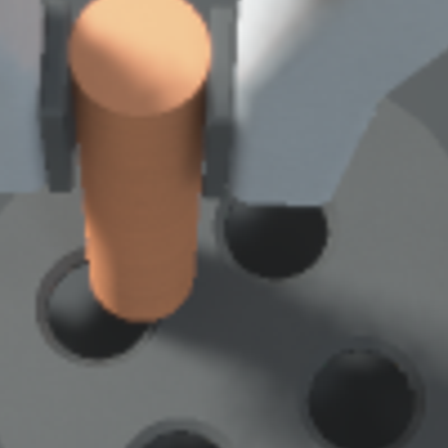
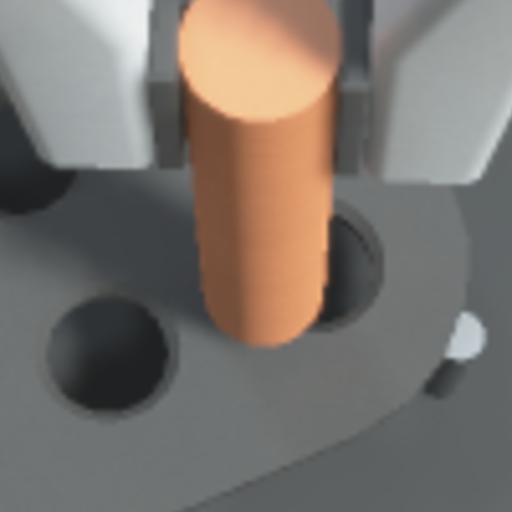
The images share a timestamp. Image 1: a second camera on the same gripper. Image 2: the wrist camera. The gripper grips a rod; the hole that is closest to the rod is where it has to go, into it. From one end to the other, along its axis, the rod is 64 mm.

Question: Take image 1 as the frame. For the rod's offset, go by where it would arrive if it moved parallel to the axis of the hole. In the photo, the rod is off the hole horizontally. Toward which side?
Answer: The right side

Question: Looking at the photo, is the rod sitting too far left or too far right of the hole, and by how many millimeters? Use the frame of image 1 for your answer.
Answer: Too far right, 5.7 mm

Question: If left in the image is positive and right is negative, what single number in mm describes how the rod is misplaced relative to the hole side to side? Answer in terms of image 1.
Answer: -5.7 mm

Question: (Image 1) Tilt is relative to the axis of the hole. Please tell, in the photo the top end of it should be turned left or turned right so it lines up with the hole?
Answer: left

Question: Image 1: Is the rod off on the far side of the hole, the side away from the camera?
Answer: Yes
